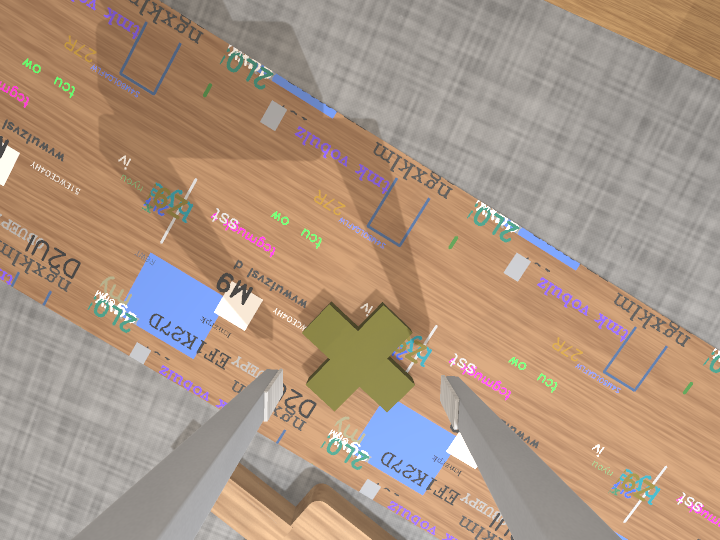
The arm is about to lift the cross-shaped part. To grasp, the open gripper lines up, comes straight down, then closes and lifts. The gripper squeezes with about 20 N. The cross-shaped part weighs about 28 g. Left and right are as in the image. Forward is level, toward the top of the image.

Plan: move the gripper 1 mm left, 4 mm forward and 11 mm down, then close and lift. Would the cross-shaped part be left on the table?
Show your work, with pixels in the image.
Open fingertips: (286, 366) and (433, 372)
Their height above the table: 17 mm
Way in: clear.
Between the pads: nothing. They close 6 mm short of it.
Answer: Yes.

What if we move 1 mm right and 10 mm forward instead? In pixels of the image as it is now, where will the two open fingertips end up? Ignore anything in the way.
(284, 365) and (442, 371)
